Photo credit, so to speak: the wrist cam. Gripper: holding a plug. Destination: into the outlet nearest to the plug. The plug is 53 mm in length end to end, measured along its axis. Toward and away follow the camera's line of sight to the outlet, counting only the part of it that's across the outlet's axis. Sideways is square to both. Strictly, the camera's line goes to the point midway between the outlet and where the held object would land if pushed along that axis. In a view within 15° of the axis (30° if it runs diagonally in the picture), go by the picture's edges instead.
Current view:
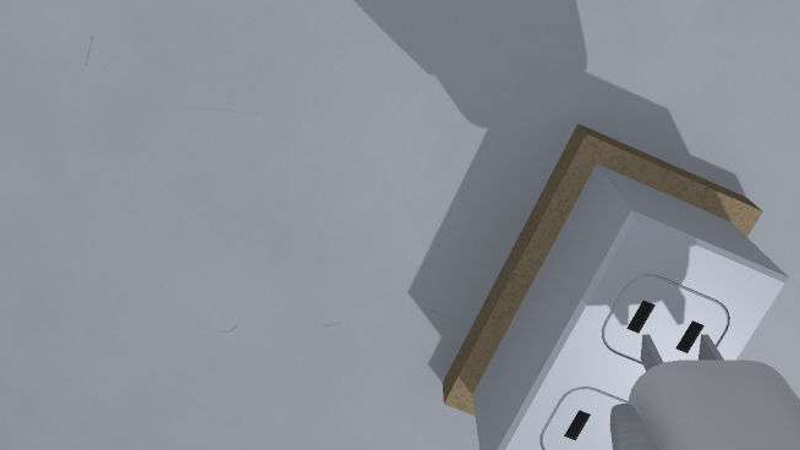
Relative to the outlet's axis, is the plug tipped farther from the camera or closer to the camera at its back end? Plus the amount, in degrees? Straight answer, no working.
farther, 1°

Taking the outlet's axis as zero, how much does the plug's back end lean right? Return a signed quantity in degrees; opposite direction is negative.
-2

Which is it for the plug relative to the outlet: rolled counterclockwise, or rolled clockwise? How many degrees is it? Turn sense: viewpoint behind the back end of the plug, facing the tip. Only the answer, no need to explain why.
counterclockwise, 25°

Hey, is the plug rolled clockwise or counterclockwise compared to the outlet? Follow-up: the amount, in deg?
counterclockwise, 25°

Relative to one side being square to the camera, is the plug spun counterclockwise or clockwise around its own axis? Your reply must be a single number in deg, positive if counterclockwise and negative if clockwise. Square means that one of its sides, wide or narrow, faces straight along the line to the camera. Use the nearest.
-29

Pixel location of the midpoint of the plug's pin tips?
x=673, y=345

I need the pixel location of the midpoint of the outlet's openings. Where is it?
x=665, y=327

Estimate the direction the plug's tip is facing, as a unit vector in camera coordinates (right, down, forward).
[0.02, -0.30, 0.95]

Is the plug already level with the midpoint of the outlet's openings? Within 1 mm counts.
no

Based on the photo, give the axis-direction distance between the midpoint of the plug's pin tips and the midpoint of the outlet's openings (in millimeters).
6.5 mm

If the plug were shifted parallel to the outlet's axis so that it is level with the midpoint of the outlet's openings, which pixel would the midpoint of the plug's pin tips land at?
x=663, y=330
